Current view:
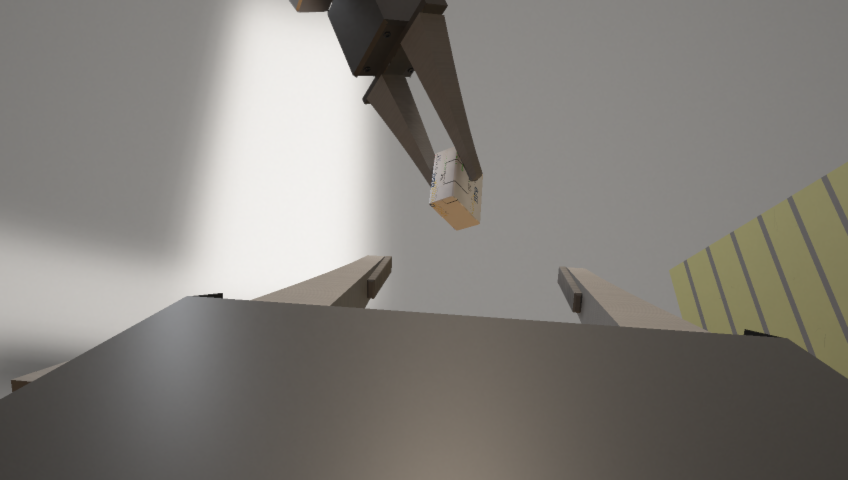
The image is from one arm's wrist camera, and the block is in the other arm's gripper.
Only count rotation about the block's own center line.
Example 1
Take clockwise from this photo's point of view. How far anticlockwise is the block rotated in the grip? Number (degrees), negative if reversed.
-27
